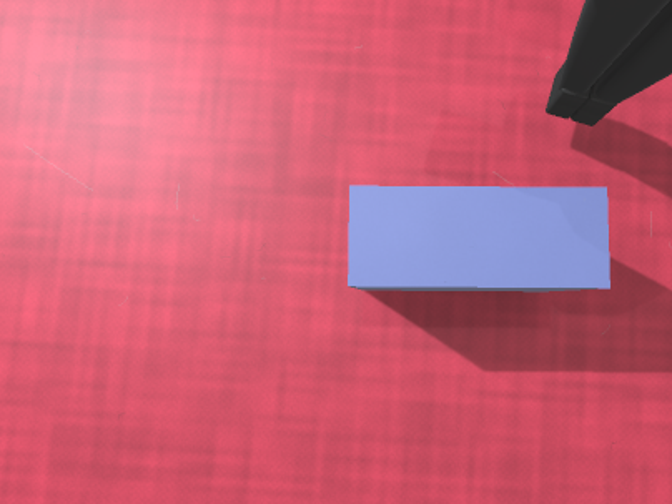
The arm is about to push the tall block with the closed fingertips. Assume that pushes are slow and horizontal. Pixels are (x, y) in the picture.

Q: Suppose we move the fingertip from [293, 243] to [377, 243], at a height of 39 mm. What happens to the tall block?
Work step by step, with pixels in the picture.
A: In the picture, it goes mostly right.
The center of mass is at [464, 247].
The push's line passes through the center of mass.
Pushing right, through the center of mass, slides it with almost no turn.
Answer: It slides along with almost no turn.
